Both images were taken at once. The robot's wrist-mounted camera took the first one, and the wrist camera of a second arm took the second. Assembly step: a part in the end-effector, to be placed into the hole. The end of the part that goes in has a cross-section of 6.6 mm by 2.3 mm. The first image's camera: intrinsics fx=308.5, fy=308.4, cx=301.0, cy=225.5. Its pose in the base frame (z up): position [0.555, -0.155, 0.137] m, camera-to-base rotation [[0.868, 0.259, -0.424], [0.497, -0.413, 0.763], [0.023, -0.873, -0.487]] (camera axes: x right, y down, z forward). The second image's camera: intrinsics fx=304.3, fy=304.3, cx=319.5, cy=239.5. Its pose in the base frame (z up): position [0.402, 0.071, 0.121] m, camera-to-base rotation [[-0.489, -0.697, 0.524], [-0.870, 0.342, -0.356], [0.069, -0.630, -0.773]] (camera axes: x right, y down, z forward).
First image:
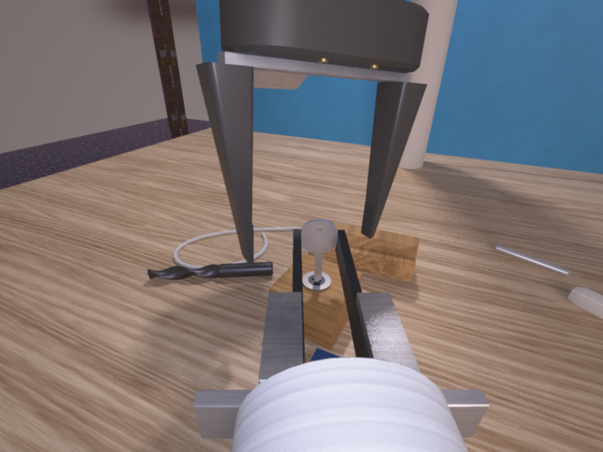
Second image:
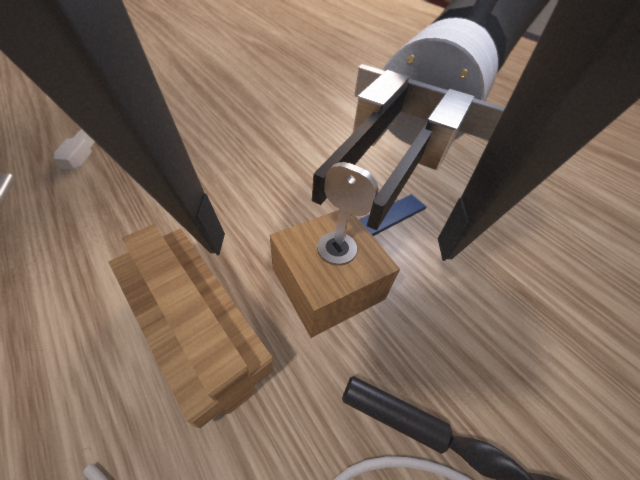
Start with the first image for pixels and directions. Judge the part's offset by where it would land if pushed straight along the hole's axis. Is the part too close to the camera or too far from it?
Too close
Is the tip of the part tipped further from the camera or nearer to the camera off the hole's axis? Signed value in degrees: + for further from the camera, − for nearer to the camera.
0
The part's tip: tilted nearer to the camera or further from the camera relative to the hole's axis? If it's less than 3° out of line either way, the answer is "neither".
neither
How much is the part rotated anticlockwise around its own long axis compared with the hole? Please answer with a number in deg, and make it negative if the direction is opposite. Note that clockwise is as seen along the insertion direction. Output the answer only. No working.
+31
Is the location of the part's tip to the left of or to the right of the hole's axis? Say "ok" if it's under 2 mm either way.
ok
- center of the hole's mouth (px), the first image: [316, 279]
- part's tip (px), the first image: [316, 280]
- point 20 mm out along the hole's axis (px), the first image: [317, 257]
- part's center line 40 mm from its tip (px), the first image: [319, 233]
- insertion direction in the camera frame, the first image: [-0.02, 0.87, 0.49]
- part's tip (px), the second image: [340, 242]
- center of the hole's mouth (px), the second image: [337, 247]
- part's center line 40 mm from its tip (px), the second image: [351, 185]
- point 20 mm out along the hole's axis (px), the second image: [341, 221]
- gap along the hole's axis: 1 mm
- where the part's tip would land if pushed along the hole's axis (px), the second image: [339, 244]
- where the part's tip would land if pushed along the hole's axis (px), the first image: [316, 282]
